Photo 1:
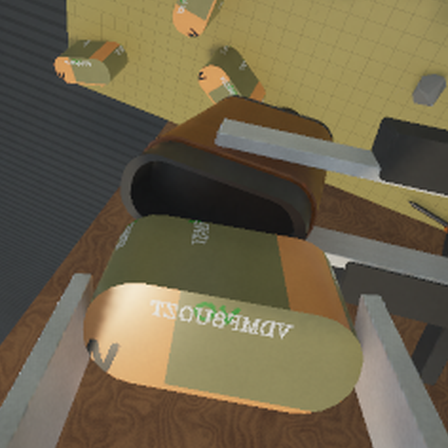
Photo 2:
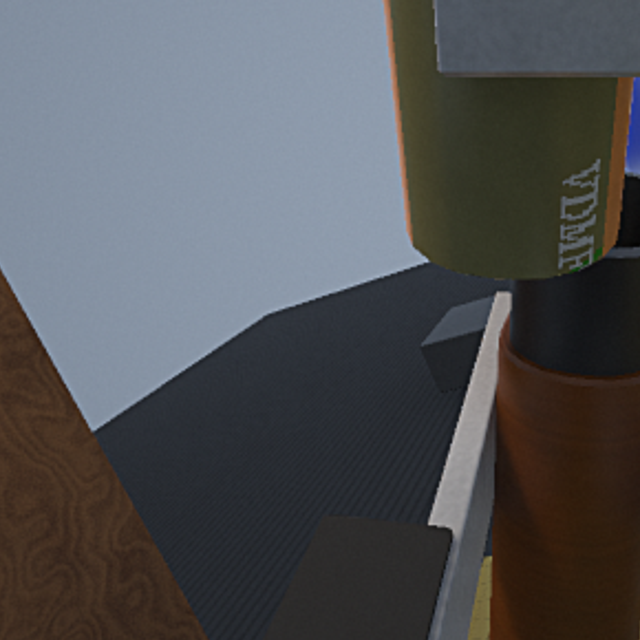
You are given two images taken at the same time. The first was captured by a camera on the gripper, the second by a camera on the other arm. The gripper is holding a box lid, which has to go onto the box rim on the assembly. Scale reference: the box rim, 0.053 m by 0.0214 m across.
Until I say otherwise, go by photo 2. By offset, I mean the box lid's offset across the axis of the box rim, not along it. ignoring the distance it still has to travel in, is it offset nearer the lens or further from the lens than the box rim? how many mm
nearer the lens, 8.1 mm
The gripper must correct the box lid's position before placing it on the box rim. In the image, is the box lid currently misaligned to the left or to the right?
To the left
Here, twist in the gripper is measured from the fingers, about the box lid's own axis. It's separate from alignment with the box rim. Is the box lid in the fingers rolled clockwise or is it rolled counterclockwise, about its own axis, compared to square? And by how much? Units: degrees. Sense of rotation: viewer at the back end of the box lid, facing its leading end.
Clockwise, 7°
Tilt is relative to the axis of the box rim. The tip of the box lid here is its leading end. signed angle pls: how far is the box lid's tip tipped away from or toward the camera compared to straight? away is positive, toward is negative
+14°
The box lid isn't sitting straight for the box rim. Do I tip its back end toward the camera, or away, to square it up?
Away
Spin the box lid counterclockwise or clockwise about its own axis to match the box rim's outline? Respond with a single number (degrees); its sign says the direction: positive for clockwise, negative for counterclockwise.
6
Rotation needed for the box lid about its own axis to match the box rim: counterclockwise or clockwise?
Clockwise
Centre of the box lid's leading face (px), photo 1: (222, 269)
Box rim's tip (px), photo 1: (208, 212)
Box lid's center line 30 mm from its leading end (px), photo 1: (220, 343)
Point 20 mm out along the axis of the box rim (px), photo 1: (184, 242)
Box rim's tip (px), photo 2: (598, 200)
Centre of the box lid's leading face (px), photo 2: (525, 165)
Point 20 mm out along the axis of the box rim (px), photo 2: (608, 75)
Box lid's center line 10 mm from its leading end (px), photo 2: (526, 100)
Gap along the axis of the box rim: 6.9 mm
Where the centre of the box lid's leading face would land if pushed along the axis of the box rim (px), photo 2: (523, 209)
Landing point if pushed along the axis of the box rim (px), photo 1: (229, 257)
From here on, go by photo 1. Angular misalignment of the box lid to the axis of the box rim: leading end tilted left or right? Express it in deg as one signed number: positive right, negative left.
-14
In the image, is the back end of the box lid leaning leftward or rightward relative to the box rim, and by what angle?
Rightward, 14°
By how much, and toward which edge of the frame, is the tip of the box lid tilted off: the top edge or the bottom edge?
3° toward the top edge
